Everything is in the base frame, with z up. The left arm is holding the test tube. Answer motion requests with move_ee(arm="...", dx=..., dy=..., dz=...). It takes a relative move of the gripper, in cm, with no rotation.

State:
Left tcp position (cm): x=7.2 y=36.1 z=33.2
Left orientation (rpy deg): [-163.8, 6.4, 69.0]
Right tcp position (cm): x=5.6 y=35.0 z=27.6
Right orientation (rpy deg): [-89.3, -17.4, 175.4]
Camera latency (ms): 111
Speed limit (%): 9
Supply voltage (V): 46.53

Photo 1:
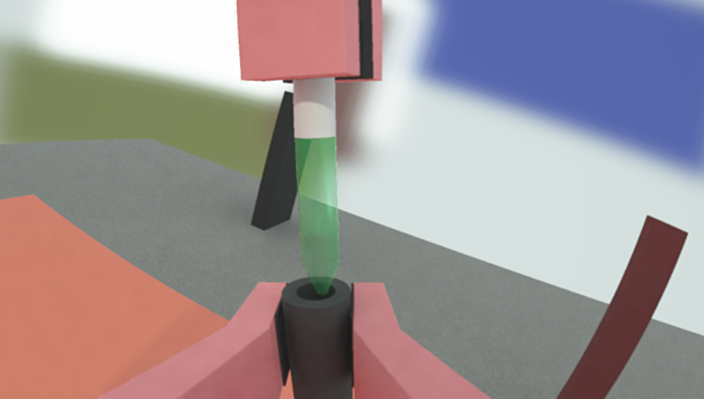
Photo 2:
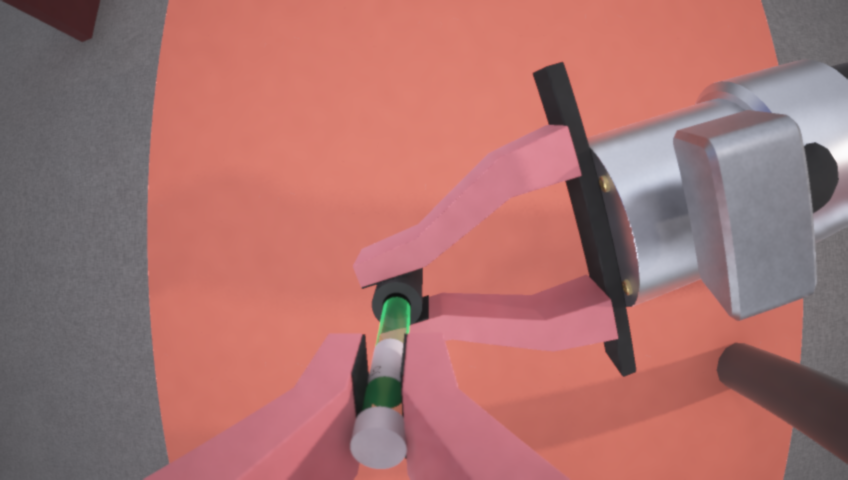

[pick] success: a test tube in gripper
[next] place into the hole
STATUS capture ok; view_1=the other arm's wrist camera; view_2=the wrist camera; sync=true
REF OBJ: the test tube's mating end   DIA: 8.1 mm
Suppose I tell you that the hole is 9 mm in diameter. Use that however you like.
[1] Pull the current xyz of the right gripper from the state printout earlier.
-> x=5.6 y=35.0 z=27.6

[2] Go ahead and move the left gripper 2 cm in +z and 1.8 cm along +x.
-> move_ee(arm="left", dx=1.8, dy=0.0, dz=2.0)
